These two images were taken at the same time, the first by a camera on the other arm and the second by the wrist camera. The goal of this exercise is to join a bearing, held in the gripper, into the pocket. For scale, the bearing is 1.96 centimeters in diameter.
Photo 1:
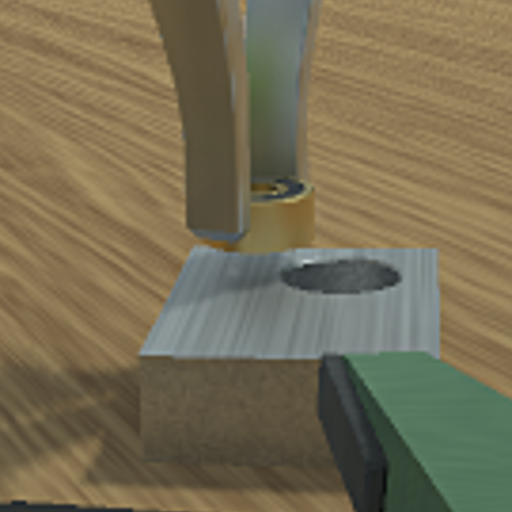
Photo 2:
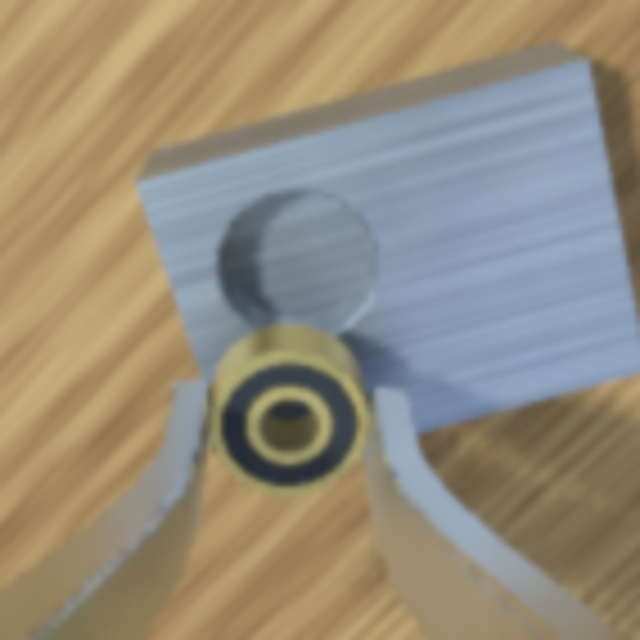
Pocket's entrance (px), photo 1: (340, 274)
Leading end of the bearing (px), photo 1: (258, 237)
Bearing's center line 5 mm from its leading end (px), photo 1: (257, 209)
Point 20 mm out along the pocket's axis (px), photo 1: (340, 157)
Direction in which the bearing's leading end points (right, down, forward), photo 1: [0.06, 0.96, 0.26]
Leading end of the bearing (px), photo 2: (288, 394)
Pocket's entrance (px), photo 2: (298, 268)
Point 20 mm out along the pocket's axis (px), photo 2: (302, 328)
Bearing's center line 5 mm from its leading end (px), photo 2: (288, 412)
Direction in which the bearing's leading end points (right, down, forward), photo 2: [-0.07, -0.32, 0.95]
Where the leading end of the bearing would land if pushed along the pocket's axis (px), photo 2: (287, 378)
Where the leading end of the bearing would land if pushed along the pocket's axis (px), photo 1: (258, 264)

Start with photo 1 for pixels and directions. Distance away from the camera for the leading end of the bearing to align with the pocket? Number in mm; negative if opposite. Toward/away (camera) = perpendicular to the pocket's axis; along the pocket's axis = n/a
-6.6

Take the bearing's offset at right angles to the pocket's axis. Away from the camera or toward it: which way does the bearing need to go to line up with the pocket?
toward

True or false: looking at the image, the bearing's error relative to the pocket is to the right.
False

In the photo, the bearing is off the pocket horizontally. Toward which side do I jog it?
The right side

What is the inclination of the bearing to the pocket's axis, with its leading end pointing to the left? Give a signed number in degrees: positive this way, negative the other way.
-0.1
